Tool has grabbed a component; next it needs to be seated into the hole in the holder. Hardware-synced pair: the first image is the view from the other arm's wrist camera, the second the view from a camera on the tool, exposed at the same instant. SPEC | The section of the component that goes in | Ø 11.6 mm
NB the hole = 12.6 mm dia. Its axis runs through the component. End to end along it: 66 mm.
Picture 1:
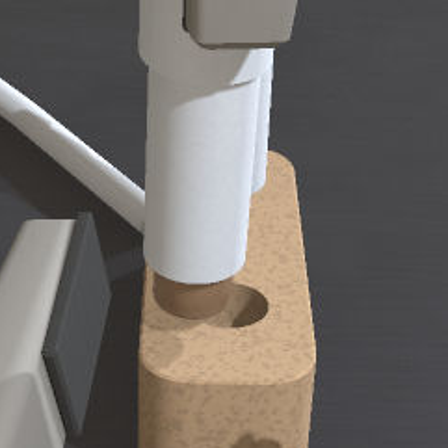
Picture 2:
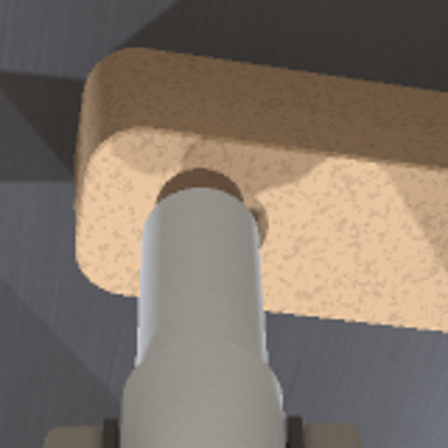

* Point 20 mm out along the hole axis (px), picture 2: (236, 315)
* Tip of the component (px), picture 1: (192, 296)
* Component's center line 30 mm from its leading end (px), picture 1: (202, 118)
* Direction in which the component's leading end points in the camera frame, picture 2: [0.00, -0.70, 0.71]
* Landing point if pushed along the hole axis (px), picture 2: (197, 188)
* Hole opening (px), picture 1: (227, 304)
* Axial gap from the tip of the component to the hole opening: 4 mm
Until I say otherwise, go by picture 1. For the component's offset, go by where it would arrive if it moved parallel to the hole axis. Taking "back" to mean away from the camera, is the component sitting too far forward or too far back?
too far forward
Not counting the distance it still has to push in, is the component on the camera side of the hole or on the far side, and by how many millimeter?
On the camera side, 5 mm.
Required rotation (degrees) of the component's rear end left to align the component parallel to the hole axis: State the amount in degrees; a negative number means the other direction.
1
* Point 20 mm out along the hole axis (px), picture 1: (233, 190)
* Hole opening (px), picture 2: (222, 228)
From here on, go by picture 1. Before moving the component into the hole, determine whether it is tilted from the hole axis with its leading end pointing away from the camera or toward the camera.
Away
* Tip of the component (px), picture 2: (199, 206)
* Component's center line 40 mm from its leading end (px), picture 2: (202, 405)
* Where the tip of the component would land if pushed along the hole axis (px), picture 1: (191, 320)
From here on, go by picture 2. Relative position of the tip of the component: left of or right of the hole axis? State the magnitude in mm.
Left, 3 mm
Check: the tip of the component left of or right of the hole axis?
Left
